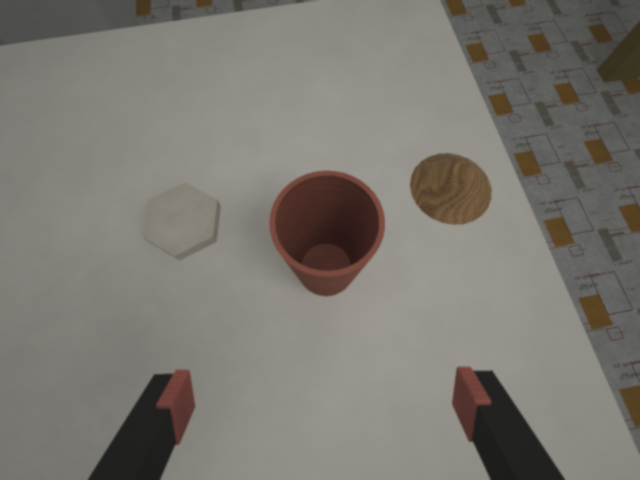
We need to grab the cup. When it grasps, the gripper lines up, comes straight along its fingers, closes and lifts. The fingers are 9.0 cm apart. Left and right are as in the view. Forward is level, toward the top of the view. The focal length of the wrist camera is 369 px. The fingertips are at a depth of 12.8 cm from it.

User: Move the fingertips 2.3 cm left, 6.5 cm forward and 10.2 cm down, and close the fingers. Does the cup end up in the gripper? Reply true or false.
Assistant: false

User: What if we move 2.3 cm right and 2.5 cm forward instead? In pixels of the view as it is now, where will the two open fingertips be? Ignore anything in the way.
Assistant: (263, 314) and (507, 311)

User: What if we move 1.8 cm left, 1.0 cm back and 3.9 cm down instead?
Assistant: (177, 412) and (384, 410)

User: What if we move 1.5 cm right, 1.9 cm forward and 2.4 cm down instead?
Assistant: (251, 340) and (463, 337)

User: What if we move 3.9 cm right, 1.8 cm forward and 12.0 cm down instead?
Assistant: (314, 355) and (449, 354)
